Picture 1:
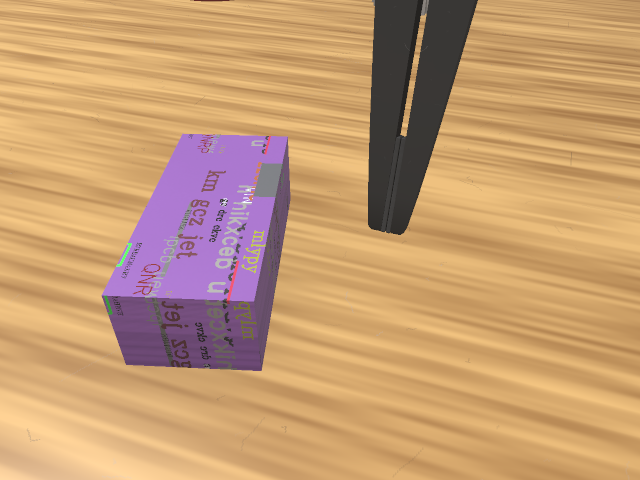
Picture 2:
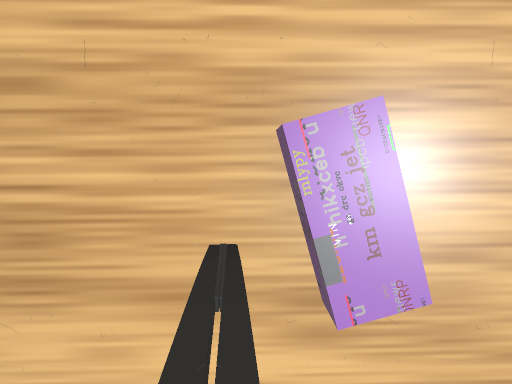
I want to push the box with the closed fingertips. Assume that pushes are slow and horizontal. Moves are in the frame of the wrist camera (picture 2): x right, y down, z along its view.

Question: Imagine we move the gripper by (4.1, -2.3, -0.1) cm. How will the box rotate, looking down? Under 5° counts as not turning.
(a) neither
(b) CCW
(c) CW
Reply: c
